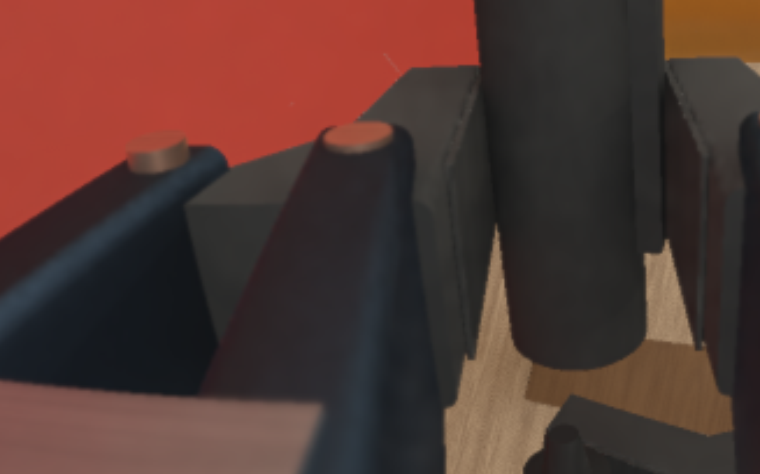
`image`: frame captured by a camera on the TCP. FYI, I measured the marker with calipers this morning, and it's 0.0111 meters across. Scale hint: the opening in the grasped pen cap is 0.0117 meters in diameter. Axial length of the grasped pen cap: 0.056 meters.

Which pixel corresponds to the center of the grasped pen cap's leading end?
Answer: x=579, y=331
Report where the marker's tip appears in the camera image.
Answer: x=563, y=433
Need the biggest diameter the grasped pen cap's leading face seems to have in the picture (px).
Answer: 136 px
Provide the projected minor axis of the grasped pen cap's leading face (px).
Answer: 77 px
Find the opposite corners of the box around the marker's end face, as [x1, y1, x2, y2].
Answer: [548, 424, 578, 443]
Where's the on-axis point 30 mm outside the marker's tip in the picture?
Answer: x=547, y=181
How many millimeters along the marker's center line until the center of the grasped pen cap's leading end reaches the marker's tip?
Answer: 10 mm
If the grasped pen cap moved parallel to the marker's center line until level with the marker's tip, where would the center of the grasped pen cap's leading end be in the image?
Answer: x=583, y=402
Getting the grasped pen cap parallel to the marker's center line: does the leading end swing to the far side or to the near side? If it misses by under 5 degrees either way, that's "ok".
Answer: ok
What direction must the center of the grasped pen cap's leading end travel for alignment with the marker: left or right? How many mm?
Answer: left, 2 mm
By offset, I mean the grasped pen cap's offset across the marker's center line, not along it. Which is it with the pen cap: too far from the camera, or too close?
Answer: Too far from the camera, 5 mm.
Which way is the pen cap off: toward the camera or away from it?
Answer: Away from the camera, 5 mm.
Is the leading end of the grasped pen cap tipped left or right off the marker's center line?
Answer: right
